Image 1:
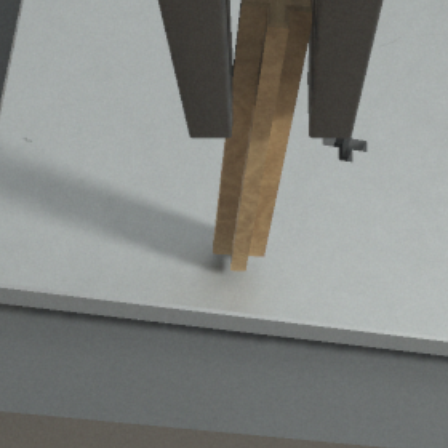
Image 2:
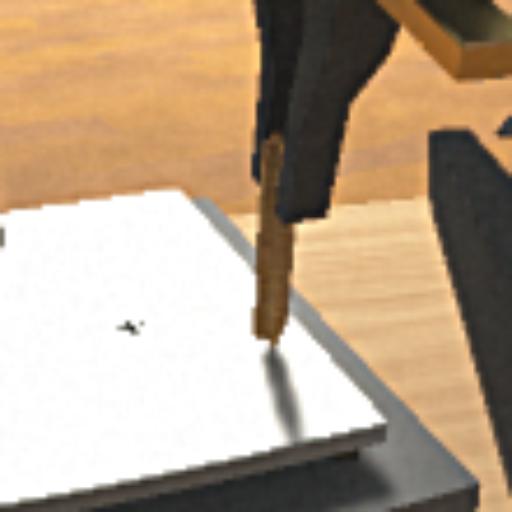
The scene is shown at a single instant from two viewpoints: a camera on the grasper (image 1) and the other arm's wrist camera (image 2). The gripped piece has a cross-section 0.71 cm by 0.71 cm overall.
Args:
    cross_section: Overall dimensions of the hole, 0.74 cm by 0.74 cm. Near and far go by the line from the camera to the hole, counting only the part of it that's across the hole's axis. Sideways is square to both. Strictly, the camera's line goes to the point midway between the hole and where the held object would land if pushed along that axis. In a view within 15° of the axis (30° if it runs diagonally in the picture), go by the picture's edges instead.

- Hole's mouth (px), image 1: (344, 142)
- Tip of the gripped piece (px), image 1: (238, 250)
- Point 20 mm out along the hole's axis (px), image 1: (389, 51)
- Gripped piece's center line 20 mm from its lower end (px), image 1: (252, 159)
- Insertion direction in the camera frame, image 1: [-0.24, 0.51, 0.83]
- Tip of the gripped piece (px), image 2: (268, 336)
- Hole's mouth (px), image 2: (130, 326)
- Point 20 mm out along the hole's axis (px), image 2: (126, 240)
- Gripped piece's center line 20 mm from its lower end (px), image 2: (274, 253)
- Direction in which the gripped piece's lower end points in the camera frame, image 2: [-0.05, 0.90, 0.43]
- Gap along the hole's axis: 1.7 mm
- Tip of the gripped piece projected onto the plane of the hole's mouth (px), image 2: (268, 344)
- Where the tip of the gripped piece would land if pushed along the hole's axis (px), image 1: (235, 257)
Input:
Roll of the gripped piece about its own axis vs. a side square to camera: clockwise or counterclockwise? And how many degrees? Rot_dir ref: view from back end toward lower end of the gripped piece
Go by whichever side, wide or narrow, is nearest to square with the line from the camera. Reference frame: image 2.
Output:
Hard to tell from this view: somewhere between 3.0° counterclockwise and 65.0° counterclockwise. I'd look again from closer, or from another side.
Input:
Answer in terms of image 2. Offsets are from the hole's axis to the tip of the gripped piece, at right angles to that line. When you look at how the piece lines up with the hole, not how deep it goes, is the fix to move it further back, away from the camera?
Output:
Yes
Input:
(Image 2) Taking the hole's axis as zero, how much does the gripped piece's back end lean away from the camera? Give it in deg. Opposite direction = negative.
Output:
-6.9
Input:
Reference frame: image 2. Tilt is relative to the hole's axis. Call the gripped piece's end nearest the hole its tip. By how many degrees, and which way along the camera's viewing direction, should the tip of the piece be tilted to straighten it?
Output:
6.9° toward the camera
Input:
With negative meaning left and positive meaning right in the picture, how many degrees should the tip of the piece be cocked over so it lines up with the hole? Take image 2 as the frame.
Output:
2.7°
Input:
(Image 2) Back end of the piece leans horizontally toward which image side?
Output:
Right
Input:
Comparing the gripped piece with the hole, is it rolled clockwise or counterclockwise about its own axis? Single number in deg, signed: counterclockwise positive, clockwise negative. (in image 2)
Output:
0.0
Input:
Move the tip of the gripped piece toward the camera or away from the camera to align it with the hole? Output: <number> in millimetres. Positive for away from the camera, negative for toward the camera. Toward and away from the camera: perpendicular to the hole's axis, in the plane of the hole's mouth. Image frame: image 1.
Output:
28.5
